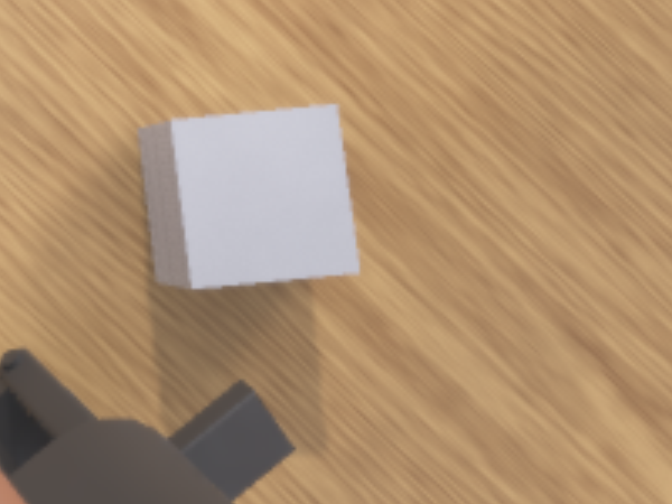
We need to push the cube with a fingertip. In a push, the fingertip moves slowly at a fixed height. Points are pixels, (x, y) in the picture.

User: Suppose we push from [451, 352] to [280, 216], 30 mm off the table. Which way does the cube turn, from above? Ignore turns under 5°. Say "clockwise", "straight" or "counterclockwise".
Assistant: straight
